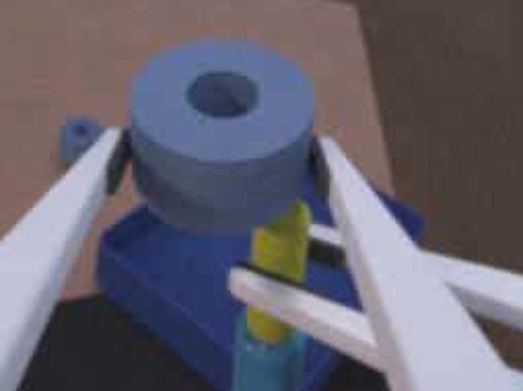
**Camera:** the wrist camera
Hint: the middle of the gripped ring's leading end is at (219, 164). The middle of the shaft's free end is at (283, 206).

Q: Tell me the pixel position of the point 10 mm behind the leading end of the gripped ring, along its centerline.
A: (221, 126)

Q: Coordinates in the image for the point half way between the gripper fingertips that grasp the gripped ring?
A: (220, 144)

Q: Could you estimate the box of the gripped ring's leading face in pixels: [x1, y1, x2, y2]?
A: [131, 107, 305, 235]

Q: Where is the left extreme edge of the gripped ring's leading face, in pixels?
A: (133, 157)

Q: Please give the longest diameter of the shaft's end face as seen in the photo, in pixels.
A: 36

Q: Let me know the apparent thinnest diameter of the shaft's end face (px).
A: 25

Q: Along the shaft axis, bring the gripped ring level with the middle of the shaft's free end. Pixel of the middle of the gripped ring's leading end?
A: (217, 210)

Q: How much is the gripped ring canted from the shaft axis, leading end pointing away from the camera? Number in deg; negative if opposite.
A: 7

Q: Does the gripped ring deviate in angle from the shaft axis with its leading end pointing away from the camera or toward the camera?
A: away

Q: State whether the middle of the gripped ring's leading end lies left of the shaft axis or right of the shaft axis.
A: left

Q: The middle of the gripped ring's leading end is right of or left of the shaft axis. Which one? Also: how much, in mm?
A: 13.6 mm left

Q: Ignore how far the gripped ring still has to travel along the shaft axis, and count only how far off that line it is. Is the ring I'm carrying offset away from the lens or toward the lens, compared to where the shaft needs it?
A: It's offset toward the lens.

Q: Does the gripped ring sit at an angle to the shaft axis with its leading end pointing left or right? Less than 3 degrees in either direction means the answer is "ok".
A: ok

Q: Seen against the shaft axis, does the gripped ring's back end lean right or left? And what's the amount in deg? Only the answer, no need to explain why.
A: 0 degrees
